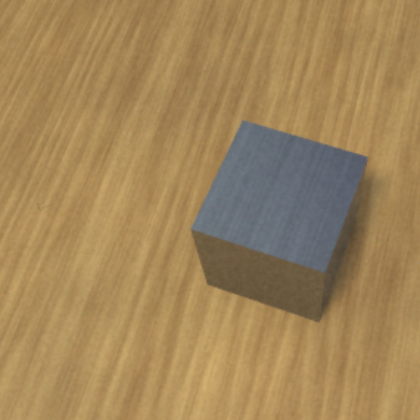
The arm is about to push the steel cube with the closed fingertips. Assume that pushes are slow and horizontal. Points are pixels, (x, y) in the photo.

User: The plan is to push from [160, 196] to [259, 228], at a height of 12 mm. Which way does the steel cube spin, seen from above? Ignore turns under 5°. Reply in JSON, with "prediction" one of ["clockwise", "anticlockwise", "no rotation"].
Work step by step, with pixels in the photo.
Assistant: In the photo, it goes mostly right.
The center of mass is at [282, 225]. Projected to the push's height, it's at [282, 235].
The push's line passes through the center of mass.
Pushing right, through the center of mass, slides it with almost no turn.
Answer: {"prediction": "no rotation"}
